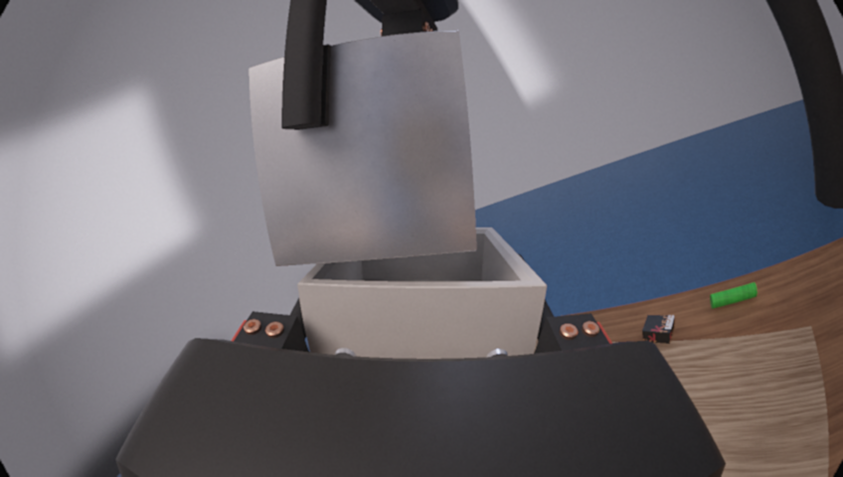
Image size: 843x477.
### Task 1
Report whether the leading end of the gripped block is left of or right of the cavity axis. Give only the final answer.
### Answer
left

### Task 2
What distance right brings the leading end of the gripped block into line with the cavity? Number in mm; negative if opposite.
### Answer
15.1

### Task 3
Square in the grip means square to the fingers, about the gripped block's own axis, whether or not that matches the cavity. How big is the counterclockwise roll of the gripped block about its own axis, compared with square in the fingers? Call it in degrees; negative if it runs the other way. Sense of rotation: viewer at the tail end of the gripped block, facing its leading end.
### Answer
16

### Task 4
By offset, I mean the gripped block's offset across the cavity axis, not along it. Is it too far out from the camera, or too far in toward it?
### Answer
Too far in toward the camera, 11.3 mm.

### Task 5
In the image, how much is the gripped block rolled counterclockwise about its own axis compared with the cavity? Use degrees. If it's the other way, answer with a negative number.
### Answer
0

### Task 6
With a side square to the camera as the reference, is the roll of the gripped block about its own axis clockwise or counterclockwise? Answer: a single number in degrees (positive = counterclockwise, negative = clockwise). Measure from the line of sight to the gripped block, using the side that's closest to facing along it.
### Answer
-9
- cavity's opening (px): (422, 247)
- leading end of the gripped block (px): (382, 232)
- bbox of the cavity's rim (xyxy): [319, 229, 524, 278]
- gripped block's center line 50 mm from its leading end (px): (367, 93)
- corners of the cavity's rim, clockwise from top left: (360, 229), (484, 229), (524, 278), (319, 277)
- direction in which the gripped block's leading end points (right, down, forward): [0.09, 0.96, 0.28]
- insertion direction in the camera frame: [0.00, 0.96, 0.26]
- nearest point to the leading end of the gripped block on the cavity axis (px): (422, 224)
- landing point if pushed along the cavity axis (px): (383, 257)
